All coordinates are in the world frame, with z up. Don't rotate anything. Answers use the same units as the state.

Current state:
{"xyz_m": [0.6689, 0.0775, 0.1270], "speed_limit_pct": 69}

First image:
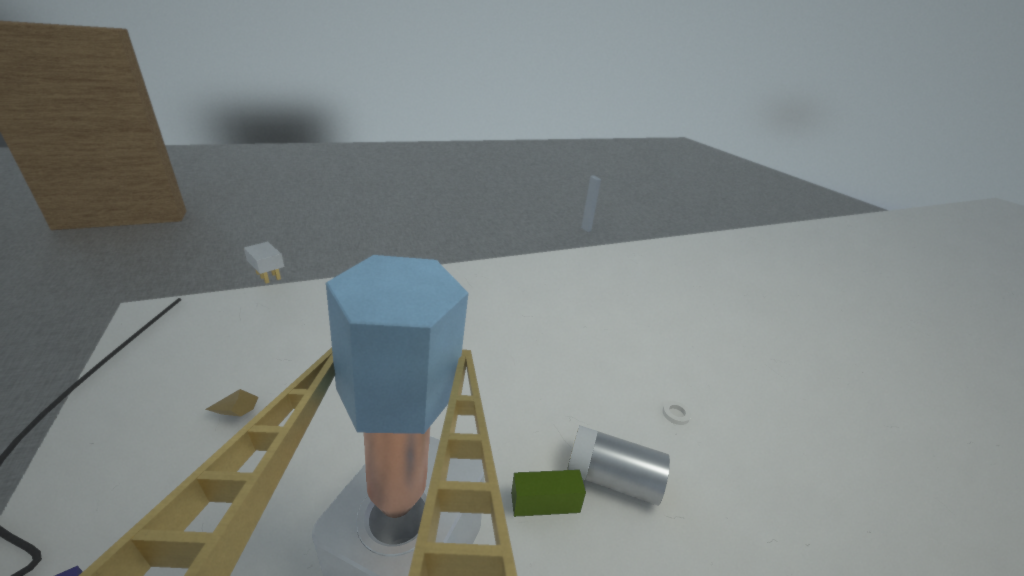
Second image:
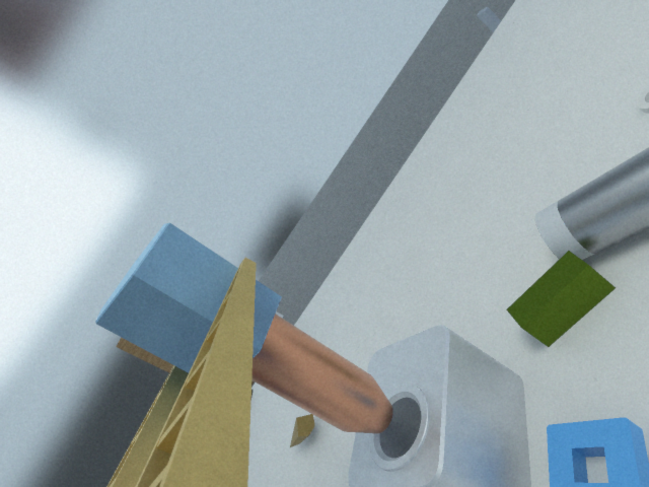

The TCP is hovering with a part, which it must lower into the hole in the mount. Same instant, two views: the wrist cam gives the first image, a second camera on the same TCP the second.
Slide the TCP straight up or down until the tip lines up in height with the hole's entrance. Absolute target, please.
[0.6689, 0.0775, 0.1175]
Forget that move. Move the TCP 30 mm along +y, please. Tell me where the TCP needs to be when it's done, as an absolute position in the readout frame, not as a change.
[0.6689, 0.1075, 0.1270]
